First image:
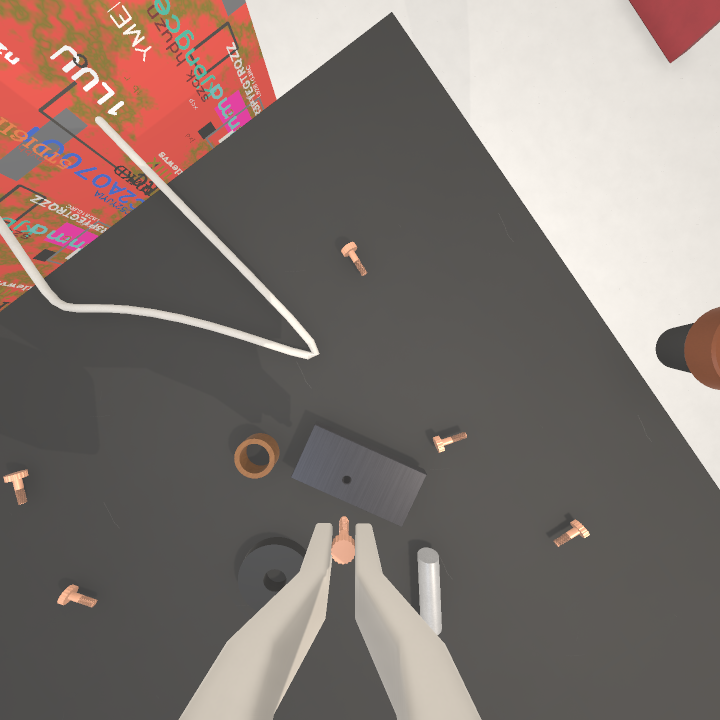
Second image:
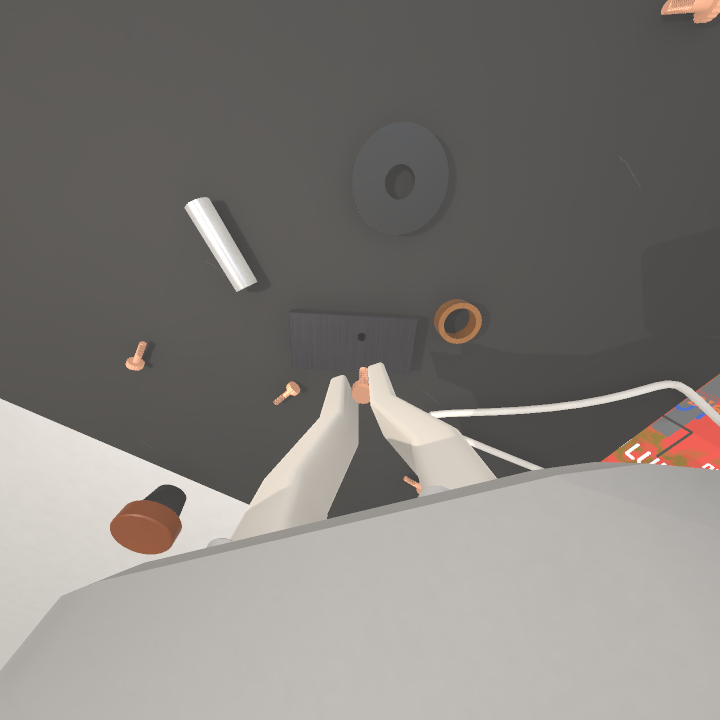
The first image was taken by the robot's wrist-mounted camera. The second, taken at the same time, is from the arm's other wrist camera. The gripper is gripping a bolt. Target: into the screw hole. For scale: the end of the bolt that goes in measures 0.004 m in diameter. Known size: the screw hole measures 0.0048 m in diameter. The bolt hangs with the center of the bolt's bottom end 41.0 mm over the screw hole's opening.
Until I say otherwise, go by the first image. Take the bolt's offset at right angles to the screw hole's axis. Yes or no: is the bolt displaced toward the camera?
Yes
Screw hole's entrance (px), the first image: [346, 480]
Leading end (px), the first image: [344, 520]
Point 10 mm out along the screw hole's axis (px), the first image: [346, 488]
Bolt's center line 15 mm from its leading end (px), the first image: [343, 543]
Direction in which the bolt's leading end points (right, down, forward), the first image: [-0.02, -0.01, 1.00]
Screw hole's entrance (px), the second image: [361, 337]
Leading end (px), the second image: [363, 370]
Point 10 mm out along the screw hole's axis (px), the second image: [361, 343]
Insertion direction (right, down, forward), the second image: [0.03, -0.40, 0.92]
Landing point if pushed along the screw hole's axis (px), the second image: [363, 340]
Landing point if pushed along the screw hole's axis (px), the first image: [346, 476]
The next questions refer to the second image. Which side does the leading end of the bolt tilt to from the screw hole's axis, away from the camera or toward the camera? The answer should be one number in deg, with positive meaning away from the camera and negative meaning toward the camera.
-2
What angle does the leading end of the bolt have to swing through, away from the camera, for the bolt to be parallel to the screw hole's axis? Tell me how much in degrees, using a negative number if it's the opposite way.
2
